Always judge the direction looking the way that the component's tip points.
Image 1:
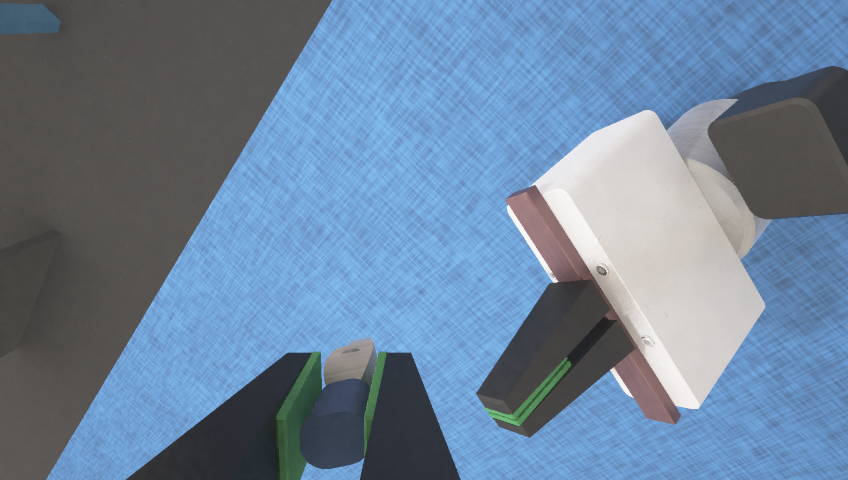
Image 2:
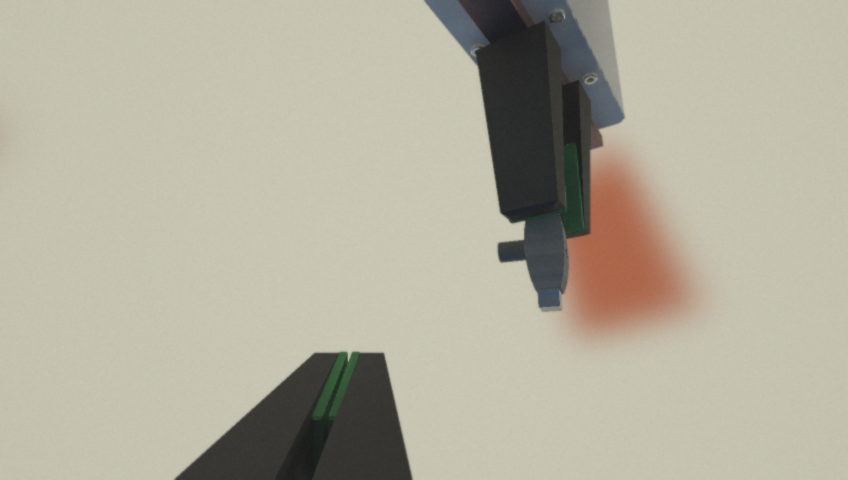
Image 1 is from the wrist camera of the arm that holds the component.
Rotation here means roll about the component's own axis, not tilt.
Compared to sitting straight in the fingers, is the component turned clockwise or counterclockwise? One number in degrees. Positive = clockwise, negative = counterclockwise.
-13

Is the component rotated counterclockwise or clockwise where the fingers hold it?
Counterclockwise

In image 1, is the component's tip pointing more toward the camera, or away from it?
Away
